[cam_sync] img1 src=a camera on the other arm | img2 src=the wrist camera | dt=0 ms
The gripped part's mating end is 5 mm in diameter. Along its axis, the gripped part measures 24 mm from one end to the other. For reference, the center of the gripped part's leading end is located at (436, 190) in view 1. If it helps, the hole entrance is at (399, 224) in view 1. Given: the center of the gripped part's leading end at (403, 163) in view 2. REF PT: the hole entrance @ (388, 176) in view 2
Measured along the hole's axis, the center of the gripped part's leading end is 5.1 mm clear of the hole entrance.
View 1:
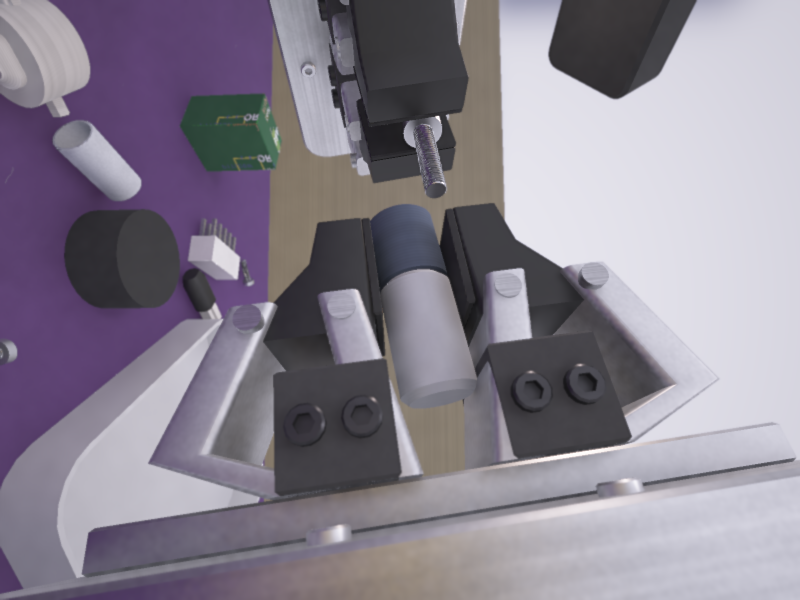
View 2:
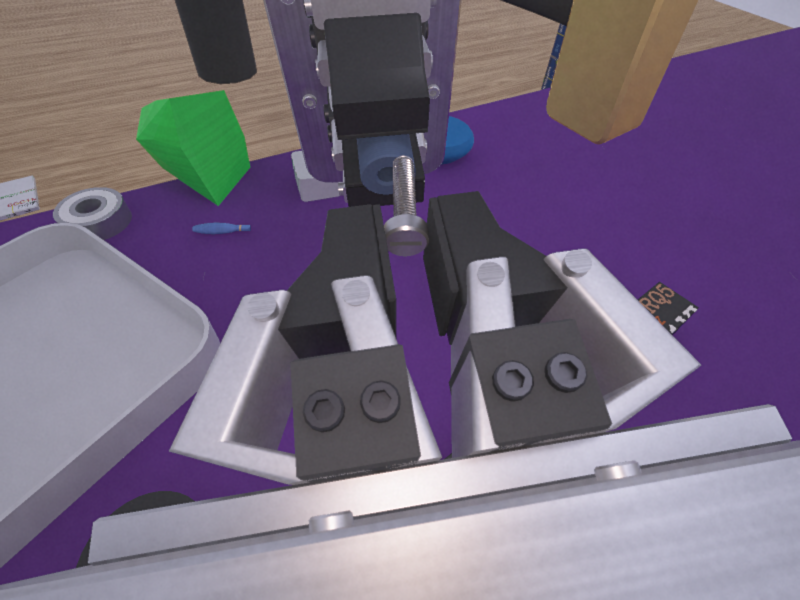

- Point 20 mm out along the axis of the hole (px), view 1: (382, 157)
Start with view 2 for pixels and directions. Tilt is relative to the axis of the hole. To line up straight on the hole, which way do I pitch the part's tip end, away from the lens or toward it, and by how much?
Toward the lens, 5°
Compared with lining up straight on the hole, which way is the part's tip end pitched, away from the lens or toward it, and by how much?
Away from the lens, 5°
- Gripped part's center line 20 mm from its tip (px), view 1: (423, 133)
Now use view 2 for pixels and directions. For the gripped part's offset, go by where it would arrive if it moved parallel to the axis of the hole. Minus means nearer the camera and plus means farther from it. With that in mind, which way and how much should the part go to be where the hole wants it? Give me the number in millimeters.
+8.9 mm
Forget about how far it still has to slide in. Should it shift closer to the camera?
No
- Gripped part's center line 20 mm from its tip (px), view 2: (405, 228)
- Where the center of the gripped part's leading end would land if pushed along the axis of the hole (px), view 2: (400, 147)
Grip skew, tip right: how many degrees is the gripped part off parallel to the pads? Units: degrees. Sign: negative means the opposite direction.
8
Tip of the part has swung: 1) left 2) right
2
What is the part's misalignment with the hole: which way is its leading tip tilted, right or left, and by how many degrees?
Right, 5 degrees
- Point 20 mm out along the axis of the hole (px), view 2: (397, 240)
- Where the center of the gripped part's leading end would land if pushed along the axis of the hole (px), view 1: (441, 208)
